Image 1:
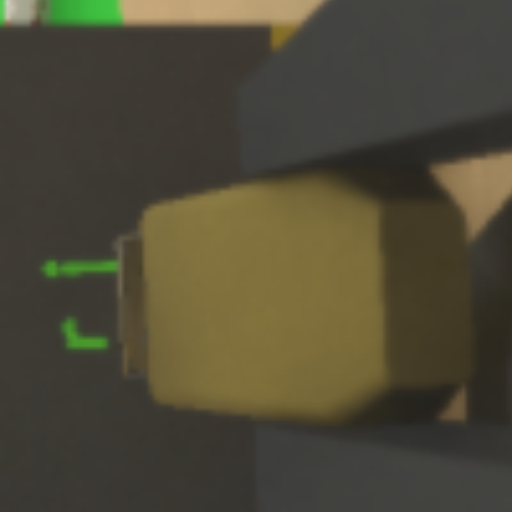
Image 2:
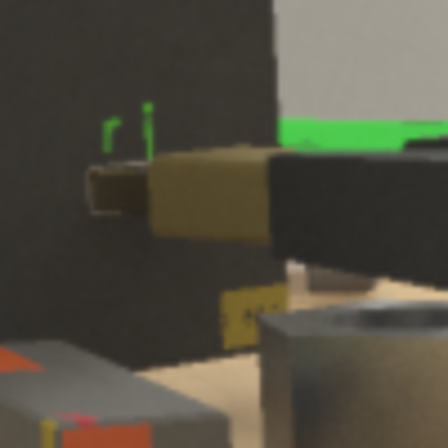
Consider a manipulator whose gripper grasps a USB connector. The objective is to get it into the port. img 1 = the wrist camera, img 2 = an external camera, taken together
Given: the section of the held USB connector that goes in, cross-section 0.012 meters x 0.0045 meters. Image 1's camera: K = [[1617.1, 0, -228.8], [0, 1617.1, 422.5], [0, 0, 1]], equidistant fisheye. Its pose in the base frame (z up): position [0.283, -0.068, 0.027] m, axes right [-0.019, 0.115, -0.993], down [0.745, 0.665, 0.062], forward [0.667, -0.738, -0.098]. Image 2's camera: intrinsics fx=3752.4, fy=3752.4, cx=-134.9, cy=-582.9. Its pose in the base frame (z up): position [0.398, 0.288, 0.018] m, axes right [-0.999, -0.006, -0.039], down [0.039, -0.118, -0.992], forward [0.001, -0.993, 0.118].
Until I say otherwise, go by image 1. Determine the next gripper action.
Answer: It's lined up and straight, so push it straight in.
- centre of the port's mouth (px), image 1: (149, 306)
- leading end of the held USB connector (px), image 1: (149, 305)
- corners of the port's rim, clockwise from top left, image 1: (120, 239), (170, 238), (176, 372), (127, 374)
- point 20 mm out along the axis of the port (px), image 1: (231, 302)
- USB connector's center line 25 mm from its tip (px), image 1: (256, 300)
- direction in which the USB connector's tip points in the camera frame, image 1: [-0.10, -0.06, 0.99]
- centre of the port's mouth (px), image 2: (128, 186)
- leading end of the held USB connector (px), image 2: (130, 186)
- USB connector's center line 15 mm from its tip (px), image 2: (215, 191)
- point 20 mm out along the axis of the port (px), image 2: (243, 193)
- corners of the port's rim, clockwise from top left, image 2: (89, 170), (164, 162), (166, 202), (91, 210)
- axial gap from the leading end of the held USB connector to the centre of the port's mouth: 0.2 mm
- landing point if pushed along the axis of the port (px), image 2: (129, 186)
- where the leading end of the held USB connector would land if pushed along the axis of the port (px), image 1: (149, 305)
